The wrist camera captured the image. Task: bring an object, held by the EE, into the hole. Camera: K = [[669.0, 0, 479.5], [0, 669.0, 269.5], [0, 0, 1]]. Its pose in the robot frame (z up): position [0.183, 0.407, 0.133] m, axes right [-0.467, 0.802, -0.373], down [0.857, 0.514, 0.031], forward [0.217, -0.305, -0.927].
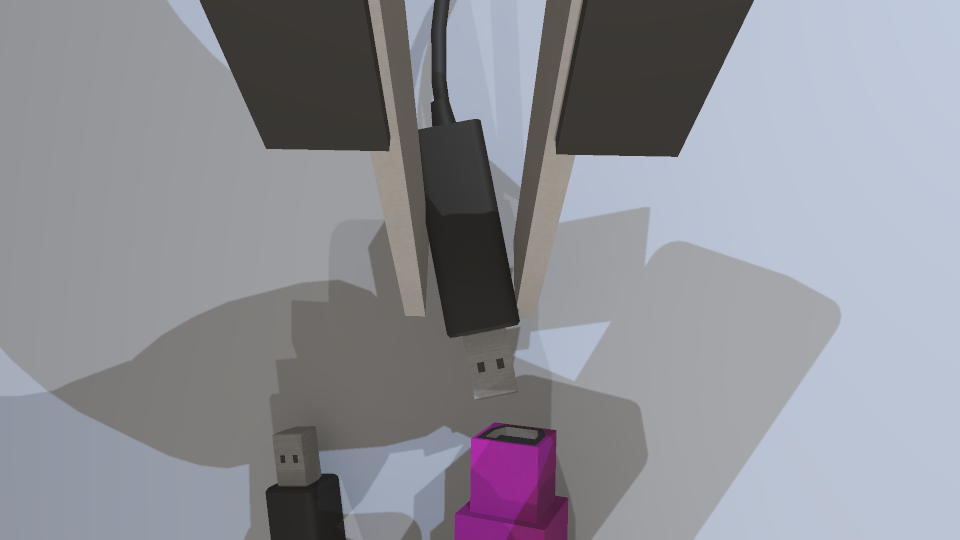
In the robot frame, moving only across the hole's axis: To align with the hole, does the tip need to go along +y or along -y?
+y

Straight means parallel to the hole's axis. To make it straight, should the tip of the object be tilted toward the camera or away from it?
The tip should be tilted 3.9° away from the camera.

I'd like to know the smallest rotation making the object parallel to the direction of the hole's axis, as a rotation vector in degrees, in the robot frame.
[0, 0, -13]

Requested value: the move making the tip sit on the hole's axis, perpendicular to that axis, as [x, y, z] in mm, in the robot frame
[-2.3, 4.2, 2.9]

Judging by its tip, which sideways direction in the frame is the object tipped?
Right

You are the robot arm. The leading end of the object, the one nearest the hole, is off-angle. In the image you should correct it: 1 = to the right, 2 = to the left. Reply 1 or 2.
2

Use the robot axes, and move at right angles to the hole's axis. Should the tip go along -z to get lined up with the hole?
No

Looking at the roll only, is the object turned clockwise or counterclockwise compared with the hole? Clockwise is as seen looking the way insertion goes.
Counterclockwise

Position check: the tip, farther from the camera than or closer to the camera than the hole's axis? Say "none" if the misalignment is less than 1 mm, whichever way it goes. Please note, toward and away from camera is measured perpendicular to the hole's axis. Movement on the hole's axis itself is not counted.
Farther

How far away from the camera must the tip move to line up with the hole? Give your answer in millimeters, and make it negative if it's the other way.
-4.4

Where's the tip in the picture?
(496,393)

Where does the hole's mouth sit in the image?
(515,434)

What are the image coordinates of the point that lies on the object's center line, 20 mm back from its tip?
(475,287)

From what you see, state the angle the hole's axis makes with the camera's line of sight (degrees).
74.0

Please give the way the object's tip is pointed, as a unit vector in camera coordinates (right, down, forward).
[0.19, 0.98, -0.04]

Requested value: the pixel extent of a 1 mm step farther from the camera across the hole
1.6

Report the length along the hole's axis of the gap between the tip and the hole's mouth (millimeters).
6.2

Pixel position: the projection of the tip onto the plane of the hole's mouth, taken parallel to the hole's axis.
(495,426)

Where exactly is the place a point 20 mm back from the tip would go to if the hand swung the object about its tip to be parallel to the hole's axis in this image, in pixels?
(498,286)
